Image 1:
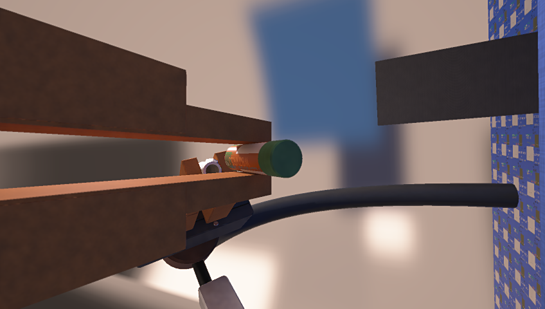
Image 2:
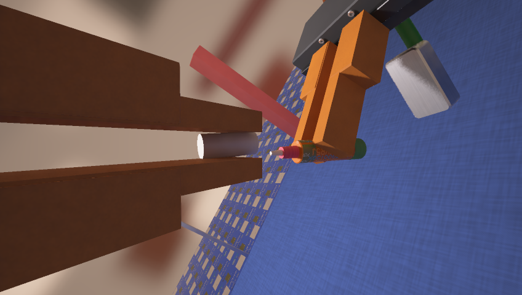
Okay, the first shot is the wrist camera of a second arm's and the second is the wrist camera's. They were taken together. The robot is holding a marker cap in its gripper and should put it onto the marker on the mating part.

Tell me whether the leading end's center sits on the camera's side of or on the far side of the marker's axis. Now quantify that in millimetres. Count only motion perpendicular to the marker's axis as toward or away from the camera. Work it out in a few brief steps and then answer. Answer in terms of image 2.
Image 2: leading end at (254, 142), marker at (270, 153)
Image 1: leading end at (212, 170), marker at (226, 157)
Let g be the gap along the axis, d the offset away from image 2's camera, and s the offset downward in image 2
s ≈ -6.3 mm
In image 2 it looks 8.8 mm out along the axis: 0.89 g + 0.46 d + 0.01 s = 8.8
In image 1 it looks 9.0 mm across the axis (down is positive): -0.98 d - 0.2 s = 9.0
Solving: g = 14.0 mm, d = -7.9 mm
Final answer: 7.9 mm to the camera's side
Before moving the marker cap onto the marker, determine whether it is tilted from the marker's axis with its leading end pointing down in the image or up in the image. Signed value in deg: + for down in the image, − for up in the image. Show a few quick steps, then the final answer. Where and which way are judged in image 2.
Leading end at (254, 142)
20 mm back along its center line: (218, 145)
If it were straight, that would be at (218, 144)
The difference has a component of 1.4 px down in the image
At about 1.96 px/mm, that's 1.4 / 1.96 = 0.7 mm
Its rear end leans asin(0.7 / 20) = 2° that way, so its leading end points up in the image
Final answer: -2
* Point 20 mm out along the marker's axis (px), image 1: (216, 157)
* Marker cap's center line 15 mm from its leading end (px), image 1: (207, 170)
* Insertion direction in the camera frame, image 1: [0.49, -0.01, -0.87]
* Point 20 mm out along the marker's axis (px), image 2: (239, 154)
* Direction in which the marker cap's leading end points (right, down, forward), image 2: [0.89, -0.07, 0.46]
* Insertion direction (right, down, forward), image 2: [0.90, -0.04, 0.43]
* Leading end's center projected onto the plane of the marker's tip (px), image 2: (276, 142)
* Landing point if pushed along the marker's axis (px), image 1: (219, 172)
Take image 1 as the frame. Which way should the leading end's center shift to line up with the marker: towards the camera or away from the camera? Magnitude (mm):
3.8 mm away
